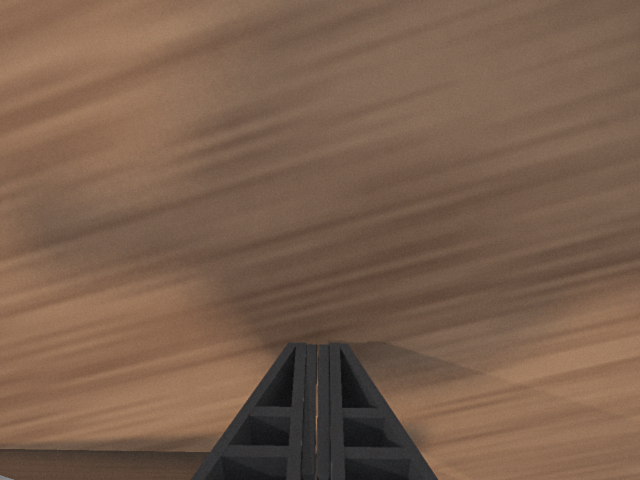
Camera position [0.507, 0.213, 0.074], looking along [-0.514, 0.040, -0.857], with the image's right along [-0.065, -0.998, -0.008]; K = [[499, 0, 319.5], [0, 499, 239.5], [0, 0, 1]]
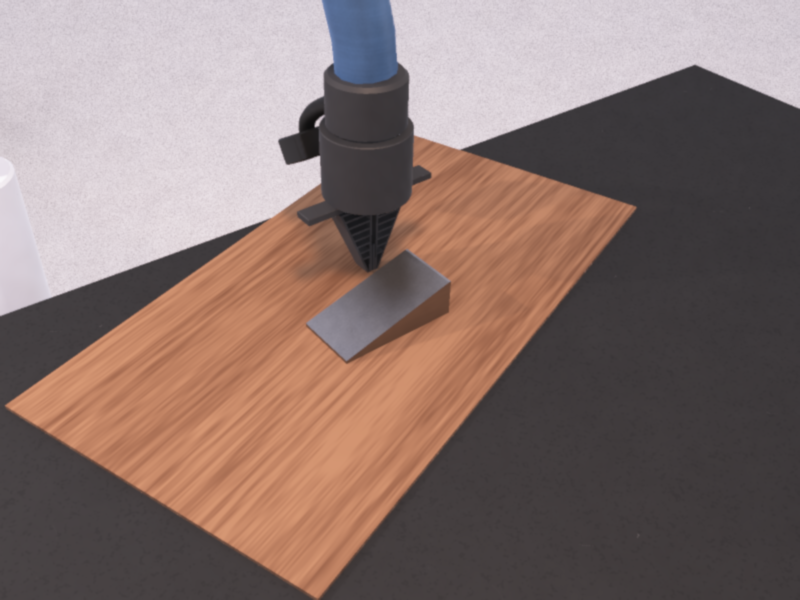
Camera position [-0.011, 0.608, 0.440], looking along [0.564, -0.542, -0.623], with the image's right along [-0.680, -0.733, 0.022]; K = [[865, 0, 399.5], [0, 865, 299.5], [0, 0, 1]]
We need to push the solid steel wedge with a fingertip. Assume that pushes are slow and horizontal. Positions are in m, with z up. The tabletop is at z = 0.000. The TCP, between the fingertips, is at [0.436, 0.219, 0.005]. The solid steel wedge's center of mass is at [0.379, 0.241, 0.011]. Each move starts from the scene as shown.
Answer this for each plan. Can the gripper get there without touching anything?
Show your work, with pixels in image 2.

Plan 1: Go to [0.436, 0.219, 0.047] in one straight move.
Path of the gripper's tip: [366, 265] to [366, 223]
Height above the table: 0.005 m to 0.047 m
Nothing is in the way.
Answer: Yes.

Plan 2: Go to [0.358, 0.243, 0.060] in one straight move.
Path of the gripper's tip: [366, 265] to [411, 264]
Height above the table: 0.005 m to 0.060 m
After 0.028 m, a finger hits the solid steel wedge at [391, 260].
Answer: No.

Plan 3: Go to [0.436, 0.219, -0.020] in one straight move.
Path of the gripper's tip: [366, 265] to [366, 289]
Height above the table: 0.005 m to -0.020 m
After 0.006 m, a finger hits the table at [362, 265].
Answer: No.

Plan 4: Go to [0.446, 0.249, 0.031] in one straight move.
Path of the gripper's tip: [366, 265] to [330, 249]
Height above the table: 0.005 m to 0.031 m
Nothing is in the way.
Answer: Yes.

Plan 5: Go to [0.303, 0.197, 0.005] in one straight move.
Path of the gripper's tip: [366, 265] to [501, 330]
Height above the table: 0.005 m to 0.005 m
After 0.022 m, a finger hits the solid steel wedge at [405, 249].
Answer: No.
